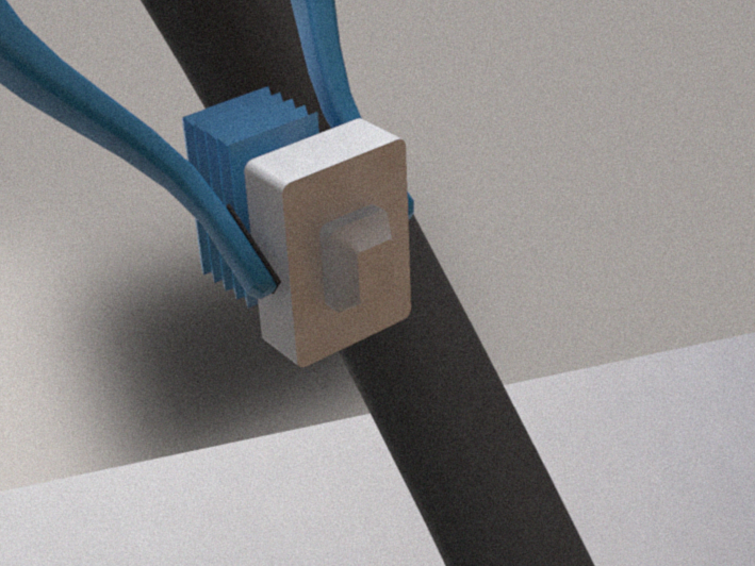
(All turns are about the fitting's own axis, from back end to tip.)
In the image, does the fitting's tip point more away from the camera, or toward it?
toward
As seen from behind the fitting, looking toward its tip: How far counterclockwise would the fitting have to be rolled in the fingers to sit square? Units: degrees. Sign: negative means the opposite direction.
-5
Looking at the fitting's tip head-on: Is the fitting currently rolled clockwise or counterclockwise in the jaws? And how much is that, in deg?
5° clockwise
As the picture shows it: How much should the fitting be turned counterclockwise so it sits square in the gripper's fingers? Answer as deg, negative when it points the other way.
5
